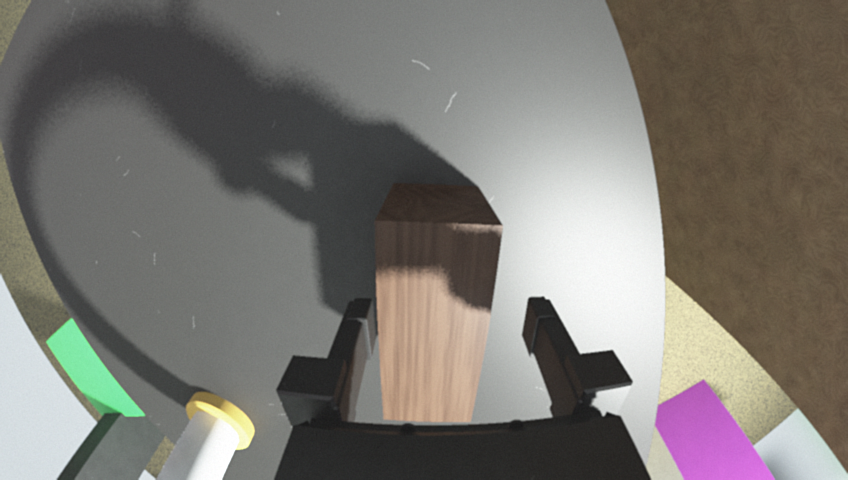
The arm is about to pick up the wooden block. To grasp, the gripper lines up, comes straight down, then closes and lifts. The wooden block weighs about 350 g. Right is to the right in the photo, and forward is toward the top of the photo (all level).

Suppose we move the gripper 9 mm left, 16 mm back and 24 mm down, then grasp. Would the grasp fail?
No
